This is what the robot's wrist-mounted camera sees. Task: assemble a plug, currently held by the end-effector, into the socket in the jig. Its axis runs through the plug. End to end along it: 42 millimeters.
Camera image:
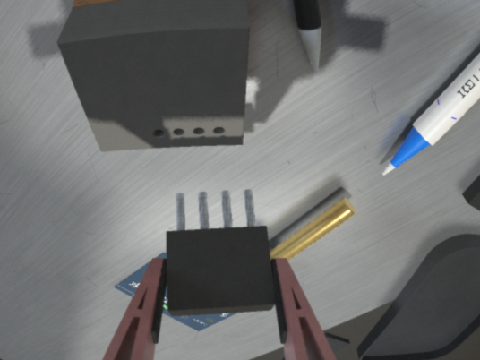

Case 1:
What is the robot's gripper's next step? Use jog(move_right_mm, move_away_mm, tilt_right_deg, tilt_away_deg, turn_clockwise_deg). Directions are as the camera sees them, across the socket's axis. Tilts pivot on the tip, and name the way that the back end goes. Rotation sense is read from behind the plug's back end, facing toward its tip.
jog(-9.4, 1.4, -2, -3, -1)
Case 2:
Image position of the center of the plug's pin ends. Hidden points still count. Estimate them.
(214, 193)
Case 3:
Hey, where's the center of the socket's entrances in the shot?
(188, 132)
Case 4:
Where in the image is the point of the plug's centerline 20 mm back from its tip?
(217, 246)
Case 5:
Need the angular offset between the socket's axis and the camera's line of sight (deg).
49.1 degrees
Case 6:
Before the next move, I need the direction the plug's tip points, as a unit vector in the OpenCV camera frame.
[-0.06, -0.93, 0.36]
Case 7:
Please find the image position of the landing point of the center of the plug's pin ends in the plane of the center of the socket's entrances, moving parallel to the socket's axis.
(212, 130)
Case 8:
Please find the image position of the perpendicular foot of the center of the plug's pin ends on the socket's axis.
(187, 195)
